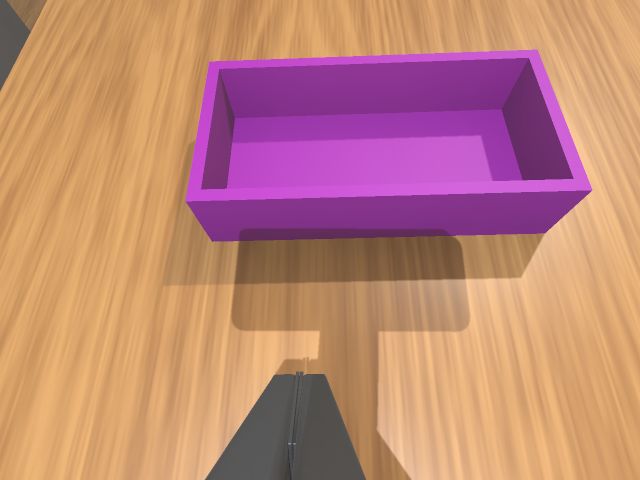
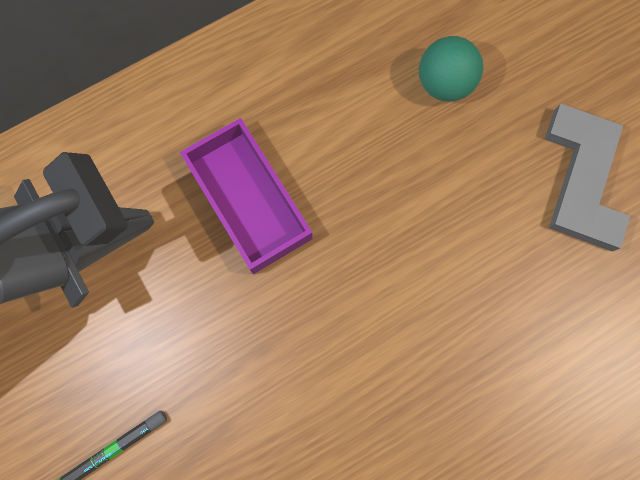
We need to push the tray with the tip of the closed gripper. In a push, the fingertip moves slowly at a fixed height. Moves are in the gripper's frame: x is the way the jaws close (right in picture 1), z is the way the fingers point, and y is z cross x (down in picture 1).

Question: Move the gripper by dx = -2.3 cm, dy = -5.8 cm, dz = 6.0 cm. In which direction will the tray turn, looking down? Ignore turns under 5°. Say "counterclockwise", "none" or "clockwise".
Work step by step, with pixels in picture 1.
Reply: The push goes from (300, 390) to (240, 140).
In picture 1, it goes mostly up.
The center of mass is at (373, 152). Projected to the push's height, it's at (374, 144).
The push's line passes left of the center of mass.
Pushing up, left of the center of mass, turns it clockwise.
Answer: clockwise

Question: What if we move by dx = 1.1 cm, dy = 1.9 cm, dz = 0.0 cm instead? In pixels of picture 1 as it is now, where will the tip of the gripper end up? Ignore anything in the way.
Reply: (343, 446)
